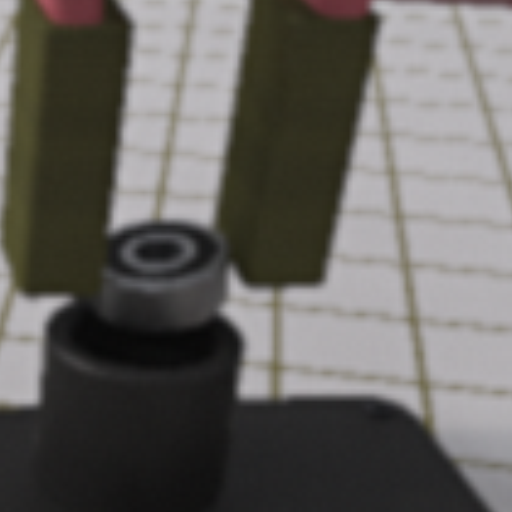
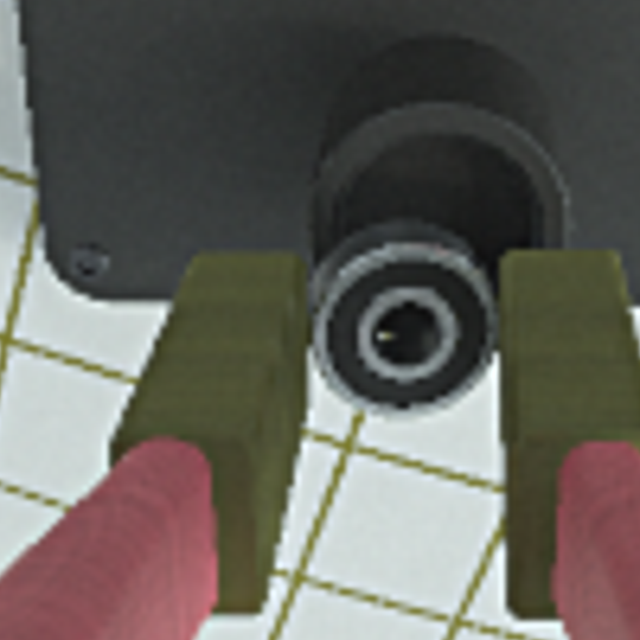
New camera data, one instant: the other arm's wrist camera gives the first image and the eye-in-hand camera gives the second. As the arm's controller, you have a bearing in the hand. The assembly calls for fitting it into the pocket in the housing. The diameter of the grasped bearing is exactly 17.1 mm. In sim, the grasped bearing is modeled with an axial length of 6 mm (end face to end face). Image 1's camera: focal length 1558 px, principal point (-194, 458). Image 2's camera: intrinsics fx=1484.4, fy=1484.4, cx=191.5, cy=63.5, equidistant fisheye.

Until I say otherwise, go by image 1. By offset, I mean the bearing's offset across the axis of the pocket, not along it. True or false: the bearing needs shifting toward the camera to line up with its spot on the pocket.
True

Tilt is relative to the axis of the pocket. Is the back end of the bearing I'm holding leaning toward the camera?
Yes.

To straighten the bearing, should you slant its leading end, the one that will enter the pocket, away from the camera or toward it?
toward

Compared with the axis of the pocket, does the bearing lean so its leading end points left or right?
Right

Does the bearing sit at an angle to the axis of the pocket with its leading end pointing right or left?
Right

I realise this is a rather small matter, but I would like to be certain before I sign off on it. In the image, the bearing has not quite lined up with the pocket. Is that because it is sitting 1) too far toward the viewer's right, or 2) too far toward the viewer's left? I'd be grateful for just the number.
1

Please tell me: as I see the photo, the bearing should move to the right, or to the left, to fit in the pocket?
To the left
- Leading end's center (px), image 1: (159, 293)
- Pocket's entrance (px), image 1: (144, 332)
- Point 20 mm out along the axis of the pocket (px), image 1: (163, 179)
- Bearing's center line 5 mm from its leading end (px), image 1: (158, 259)
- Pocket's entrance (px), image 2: (437, 230)
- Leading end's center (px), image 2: (399, 307)
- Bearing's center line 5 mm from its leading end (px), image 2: (405, 329)
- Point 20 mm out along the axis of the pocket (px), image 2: (434, 335)
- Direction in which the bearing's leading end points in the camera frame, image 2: [0.01, -0.24, 0.97]
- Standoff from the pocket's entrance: 1.6 mm
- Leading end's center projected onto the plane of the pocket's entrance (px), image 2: (399, 299)
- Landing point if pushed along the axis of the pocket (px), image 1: (158, 305)

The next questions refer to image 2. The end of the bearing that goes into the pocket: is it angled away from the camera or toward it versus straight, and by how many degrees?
Away from the camera, 4°
